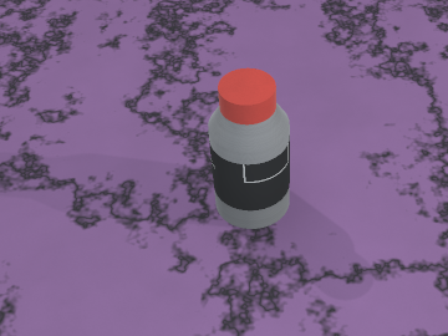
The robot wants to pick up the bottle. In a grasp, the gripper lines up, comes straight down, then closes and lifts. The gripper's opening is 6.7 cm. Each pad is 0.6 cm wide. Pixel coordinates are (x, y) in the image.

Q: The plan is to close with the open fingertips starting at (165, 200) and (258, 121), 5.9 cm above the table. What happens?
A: A finger hits the bottle on the way in.
